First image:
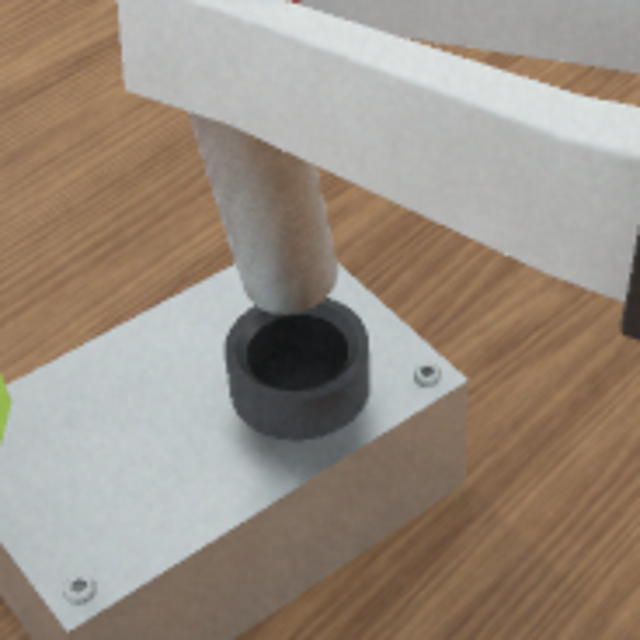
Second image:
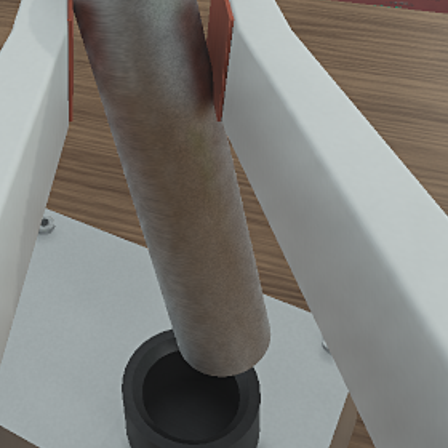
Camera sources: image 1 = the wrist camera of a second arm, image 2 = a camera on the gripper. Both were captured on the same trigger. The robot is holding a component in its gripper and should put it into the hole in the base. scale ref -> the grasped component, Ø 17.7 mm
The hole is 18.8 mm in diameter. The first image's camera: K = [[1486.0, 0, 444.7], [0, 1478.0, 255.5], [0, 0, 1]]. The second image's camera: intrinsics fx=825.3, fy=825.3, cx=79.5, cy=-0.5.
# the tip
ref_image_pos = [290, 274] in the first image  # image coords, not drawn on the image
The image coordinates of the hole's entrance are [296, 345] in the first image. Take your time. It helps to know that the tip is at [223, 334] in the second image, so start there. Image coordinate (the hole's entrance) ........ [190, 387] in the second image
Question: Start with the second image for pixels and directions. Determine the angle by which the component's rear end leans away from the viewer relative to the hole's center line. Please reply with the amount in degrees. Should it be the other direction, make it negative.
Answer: 1.1
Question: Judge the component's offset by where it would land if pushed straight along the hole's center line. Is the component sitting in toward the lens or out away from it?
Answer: out
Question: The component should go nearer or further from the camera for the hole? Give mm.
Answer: Nearer, 4.2 mm.
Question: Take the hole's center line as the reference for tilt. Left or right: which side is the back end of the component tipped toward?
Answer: Left
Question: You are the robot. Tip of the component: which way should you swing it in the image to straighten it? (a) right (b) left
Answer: b
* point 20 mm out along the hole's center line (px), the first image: [289, 267]
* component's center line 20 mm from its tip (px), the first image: [271, 204]
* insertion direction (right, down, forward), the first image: [-0.01, 0.72, 0.70]
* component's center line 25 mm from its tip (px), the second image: [198, 242]
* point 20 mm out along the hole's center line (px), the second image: [187, 320]
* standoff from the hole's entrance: 10.6 mm
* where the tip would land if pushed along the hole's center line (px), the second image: [223, 368]
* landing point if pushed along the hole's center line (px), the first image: [294, 314]
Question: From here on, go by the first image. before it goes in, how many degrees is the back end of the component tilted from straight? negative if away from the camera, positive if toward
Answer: +7.4°
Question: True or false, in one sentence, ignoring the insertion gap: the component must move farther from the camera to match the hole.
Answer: False, it must not move farther from the camera.
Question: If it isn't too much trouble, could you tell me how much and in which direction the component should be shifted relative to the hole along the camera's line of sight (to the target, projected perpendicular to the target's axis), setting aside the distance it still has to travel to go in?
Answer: 7.7 mm toward the camera
